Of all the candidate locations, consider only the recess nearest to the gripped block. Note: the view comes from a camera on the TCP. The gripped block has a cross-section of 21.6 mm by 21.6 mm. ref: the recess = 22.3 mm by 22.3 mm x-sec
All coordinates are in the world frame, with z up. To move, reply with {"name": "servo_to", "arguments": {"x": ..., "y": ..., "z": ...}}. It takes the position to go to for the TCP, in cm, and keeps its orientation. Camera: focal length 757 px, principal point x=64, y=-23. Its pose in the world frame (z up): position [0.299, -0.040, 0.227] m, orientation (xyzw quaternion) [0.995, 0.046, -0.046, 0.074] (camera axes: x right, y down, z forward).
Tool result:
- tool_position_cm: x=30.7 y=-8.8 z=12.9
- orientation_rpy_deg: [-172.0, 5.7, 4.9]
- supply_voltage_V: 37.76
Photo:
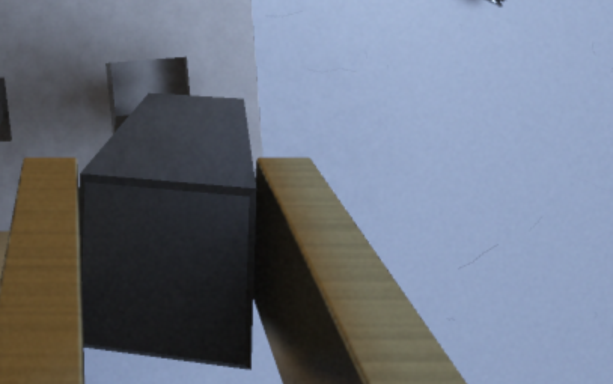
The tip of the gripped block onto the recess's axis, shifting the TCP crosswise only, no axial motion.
{"name": "servo_to", "arguments": {"x": 29.7, "y": -8.9, "z": 12.9}}

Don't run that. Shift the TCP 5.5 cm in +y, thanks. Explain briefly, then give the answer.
Now at x=30.7 y=-8.8 z=12.9
Move by x=0.0 y=5.5 z=0.0
x: 30.7 + 0.0 = 30.7
y: -8.8 + 5.5 = -3.3
z: 12.9 + 0.0 = 12.9
Final answer: {"name": "servo_to", "arguments": {"x": 30.7, "y": -3.3, "z": 12.9}}
